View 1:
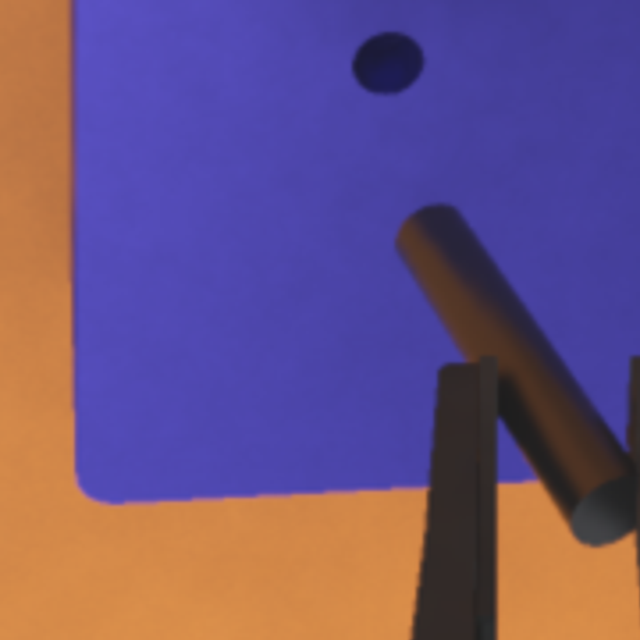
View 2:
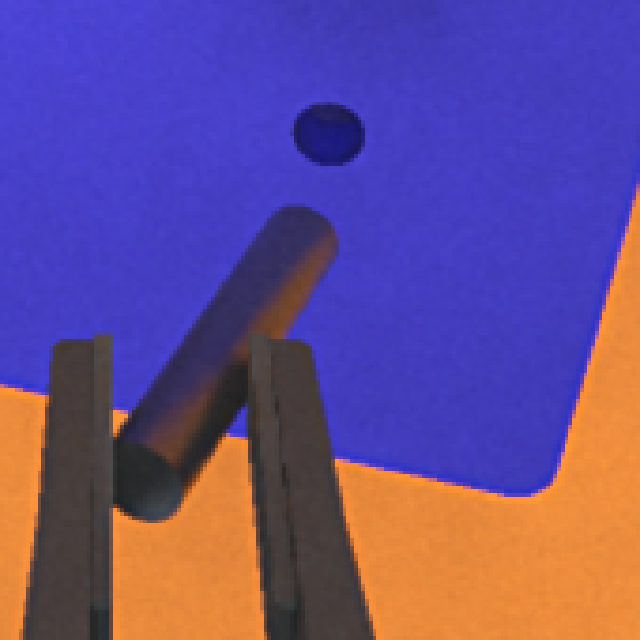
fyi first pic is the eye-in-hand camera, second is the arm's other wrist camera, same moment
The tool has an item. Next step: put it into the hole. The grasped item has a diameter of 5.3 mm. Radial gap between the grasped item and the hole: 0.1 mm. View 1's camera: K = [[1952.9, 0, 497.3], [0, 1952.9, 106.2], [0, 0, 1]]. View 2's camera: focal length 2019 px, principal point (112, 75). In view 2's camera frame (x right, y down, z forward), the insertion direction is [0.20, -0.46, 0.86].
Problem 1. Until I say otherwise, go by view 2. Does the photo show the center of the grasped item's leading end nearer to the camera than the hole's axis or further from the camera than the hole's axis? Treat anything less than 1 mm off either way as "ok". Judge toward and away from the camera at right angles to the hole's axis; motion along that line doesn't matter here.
Nearer

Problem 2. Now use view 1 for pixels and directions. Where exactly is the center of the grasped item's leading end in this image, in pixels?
(430, 235)

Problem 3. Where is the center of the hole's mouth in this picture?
(388, 63)

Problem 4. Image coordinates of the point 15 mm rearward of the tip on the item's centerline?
(518, 369)

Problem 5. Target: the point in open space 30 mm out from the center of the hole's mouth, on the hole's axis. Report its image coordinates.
(460, 298)

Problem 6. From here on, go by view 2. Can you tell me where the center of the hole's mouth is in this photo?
(328, 134)

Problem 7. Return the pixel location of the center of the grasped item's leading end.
(301, 239)

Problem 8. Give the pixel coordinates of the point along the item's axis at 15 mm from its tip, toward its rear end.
(223, 356)

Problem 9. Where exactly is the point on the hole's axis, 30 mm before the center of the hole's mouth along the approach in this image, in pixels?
(278, 367)

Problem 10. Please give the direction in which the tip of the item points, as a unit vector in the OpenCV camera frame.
[0.39, -0.41, 0.82]

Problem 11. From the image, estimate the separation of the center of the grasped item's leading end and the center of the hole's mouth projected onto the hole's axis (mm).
19

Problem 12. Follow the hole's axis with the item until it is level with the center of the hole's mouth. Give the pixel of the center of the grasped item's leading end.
(331, 104)

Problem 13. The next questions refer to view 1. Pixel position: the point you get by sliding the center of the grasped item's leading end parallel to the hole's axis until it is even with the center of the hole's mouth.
(388, 93)

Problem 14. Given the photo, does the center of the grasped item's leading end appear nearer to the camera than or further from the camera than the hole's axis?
Further

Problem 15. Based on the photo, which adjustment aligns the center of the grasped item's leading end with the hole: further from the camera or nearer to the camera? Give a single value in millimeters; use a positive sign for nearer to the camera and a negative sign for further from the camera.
3

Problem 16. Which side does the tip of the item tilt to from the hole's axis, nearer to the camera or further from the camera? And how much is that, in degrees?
4° nearer

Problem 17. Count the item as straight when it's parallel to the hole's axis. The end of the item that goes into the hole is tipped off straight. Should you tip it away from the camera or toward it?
away
